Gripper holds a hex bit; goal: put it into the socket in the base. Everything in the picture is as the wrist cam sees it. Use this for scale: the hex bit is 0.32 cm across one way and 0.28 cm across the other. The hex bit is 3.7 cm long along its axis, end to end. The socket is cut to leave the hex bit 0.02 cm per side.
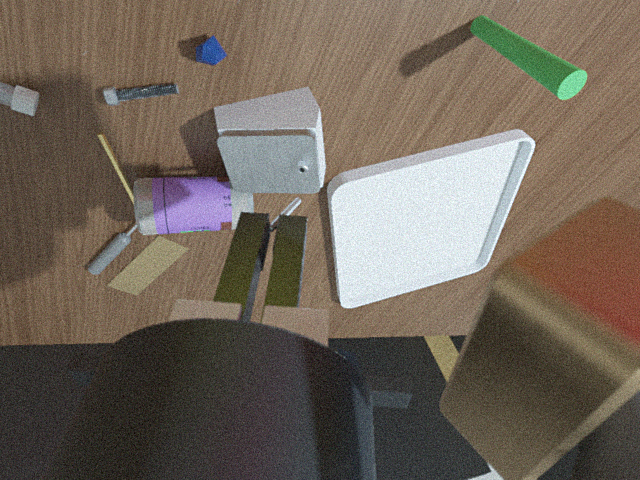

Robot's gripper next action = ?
Swing the hex bit's tail end 15.1 degrees to the right and 19.4 degrees further from the camera, pivoting on its tip. Turn it 6.2 degrees anticlockwise, as seen from its tail end. Move the hex bit 1.6 mm to the left and 0.5 mm nearer to the camera. Then slide it straight in.
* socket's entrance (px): [301, 170]
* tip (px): [298, 200]
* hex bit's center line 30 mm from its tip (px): [276, 223]
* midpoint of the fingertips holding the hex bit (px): [274, 224]
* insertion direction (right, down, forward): [0.11, -0.76, 0.64]
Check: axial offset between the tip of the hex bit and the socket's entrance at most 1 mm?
no
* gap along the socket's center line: 23.1 mm
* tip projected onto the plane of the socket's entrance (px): [304, 171]
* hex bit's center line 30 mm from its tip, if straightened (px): [289, 244]
